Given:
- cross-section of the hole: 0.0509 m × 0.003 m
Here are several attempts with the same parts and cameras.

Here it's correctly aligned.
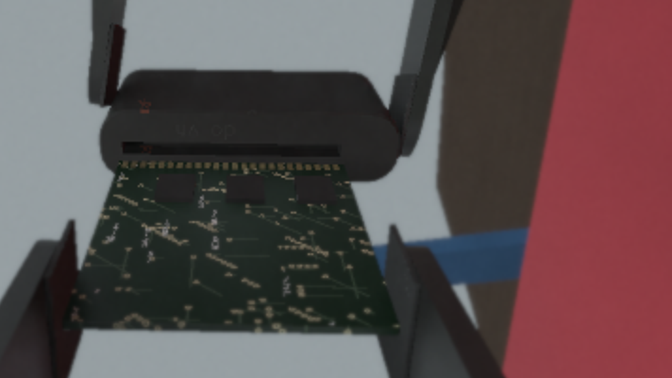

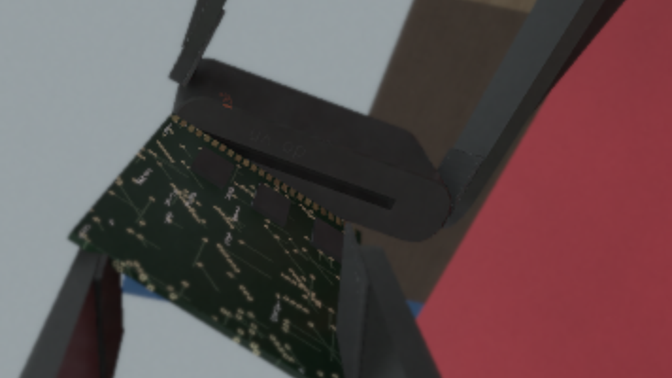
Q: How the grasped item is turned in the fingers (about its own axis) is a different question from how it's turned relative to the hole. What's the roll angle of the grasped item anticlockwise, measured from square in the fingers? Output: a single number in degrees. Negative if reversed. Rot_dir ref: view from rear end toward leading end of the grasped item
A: -30

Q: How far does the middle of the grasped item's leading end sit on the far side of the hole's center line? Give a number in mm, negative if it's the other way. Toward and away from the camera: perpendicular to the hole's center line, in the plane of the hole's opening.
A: -4

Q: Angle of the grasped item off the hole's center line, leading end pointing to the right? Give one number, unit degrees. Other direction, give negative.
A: 8

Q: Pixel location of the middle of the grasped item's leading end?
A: (265, 175)

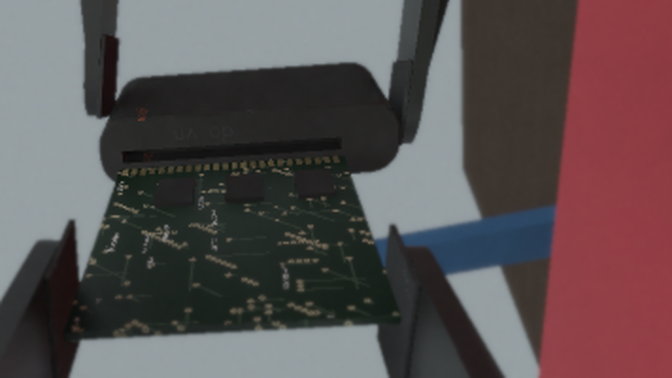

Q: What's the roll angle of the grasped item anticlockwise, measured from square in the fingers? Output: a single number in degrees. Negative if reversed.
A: 5

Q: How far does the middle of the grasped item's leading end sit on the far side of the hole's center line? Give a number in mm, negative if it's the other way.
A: 0

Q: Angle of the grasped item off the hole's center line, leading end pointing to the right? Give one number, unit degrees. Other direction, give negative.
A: 0

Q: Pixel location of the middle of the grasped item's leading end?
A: (231, 165)

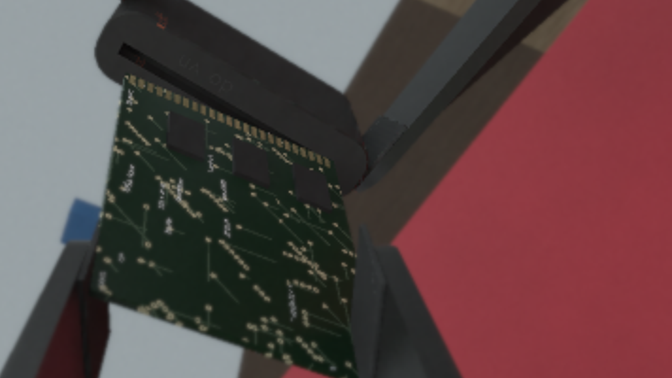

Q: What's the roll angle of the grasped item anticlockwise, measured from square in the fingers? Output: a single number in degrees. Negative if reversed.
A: -26

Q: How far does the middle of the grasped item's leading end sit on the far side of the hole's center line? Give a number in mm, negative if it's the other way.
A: -1

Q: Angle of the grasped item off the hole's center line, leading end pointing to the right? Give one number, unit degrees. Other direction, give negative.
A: -3

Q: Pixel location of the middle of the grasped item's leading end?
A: (232, 120)

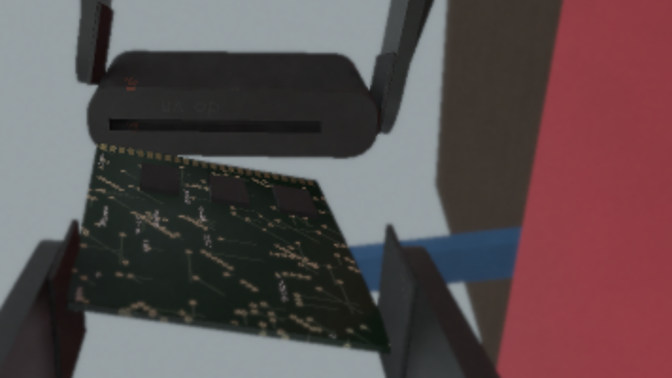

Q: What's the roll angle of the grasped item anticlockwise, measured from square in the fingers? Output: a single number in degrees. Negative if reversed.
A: -11

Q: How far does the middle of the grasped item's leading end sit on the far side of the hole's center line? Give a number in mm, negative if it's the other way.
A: 3

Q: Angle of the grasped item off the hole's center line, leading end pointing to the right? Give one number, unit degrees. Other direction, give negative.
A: -5

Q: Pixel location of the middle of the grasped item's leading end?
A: (208, 164)

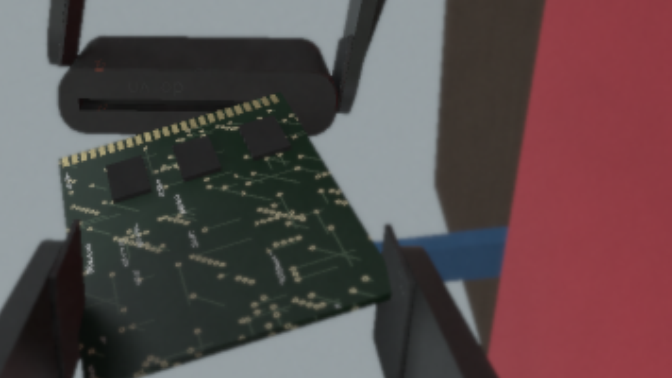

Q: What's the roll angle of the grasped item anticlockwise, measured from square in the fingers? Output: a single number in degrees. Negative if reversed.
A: 13

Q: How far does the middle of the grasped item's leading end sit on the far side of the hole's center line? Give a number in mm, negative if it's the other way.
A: -4

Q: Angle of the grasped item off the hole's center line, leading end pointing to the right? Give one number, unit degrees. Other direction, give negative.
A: -15

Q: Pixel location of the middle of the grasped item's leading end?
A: (170, 128)
